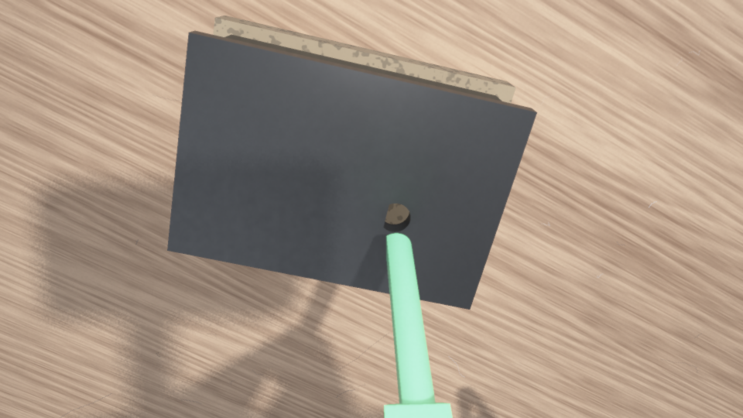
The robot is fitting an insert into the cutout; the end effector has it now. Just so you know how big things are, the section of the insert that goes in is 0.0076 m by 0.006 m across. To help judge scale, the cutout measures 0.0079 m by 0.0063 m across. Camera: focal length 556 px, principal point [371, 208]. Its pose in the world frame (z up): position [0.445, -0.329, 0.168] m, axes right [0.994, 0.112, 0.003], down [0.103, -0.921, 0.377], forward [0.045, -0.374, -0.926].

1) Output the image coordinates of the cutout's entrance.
[395, 217]
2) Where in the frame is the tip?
[395, 246]
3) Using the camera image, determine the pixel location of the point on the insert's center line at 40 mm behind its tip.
[410, 378]
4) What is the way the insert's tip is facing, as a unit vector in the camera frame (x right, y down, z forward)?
[-0.03, -0.54, 0.84]
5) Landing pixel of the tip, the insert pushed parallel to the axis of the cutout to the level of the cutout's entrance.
[394, 231]
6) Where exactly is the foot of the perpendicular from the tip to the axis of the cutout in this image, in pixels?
[396, 232]
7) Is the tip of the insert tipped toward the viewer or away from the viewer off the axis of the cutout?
Toward
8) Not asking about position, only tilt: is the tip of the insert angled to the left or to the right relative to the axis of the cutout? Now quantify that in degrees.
Left, 0.4°
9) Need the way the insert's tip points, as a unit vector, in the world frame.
[-0.05, 0.18, -0.98]
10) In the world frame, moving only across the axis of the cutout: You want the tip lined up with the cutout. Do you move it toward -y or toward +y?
+y
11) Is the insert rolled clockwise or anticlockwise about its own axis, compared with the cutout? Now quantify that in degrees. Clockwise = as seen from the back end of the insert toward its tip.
Anticlockwise, 13.1°
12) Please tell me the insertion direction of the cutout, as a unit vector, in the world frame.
[0.00, 0.00, -1.00]
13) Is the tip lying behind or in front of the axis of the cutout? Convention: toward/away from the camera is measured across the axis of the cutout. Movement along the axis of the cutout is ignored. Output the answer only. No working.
Behind
